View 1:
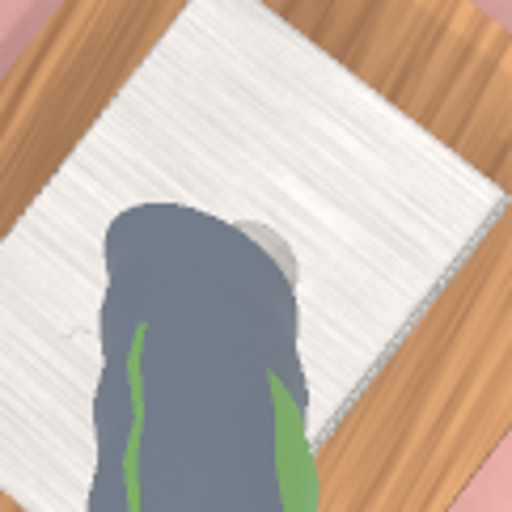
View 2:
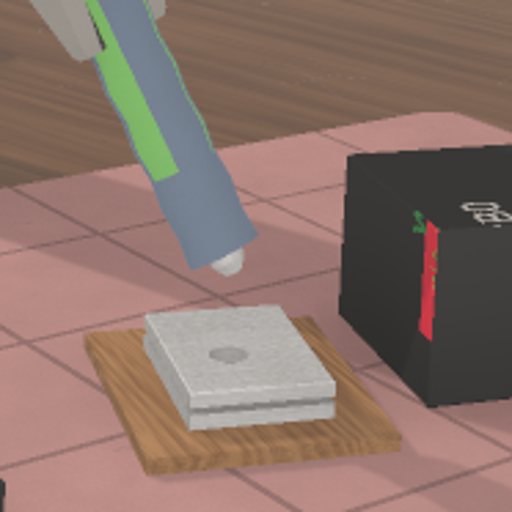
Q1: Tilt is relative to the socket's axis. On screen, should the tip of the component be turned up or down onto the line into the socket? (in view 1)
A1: down
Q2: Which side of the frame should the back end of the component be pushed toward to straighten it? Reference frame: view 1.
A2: Left
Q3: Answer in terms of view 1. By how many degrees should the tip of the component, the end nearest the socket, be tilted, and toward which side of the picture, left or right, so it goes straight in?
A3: 11° to the right
